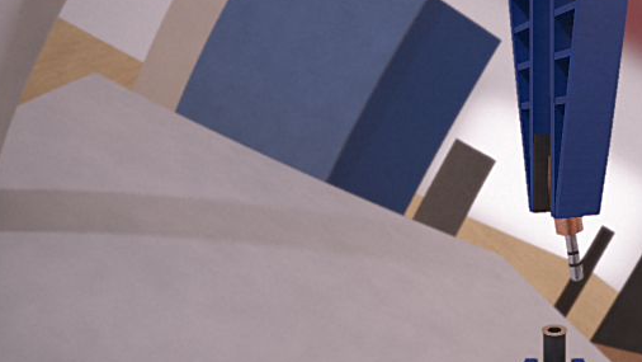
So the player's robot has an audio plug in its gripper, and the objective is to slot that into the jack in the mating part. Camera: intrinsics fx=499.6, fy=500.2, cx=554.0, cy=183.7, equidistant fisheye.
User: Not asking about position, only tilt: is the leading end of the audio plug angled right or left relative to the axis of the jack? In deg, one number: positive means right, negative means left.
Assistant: 9
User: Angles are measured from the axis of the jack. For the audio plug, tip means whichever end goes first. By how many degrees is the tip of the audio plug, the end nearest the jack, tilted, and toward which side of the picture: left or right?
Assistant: 9° to the right
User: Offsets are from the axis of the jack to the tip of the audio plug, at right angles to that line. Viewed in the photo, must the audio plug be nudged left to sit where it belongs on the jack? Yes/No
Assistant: Yes
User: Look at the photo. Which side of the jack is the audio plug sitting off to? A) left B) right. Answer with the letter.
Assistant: B
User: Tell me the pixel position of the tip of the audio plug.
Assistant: (577, 278)
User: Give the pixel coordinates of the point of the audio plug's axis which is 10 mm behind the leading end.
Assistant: (572, 245)
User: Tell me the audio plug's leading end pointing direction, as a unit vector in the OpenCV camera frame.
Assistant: [0.16, 0.97, 0.18]
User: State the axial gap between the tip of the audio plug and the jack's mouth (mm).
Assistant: 15.9
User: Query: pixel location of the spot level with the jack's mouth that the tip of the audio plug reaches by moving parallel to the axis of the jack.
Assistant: (576, 329)
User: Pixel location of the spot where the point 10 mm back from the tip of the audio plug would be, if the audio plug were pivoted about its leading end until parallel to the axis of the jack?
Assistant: (577, 244)
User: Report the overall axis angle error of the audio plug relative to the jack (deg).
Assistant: 9
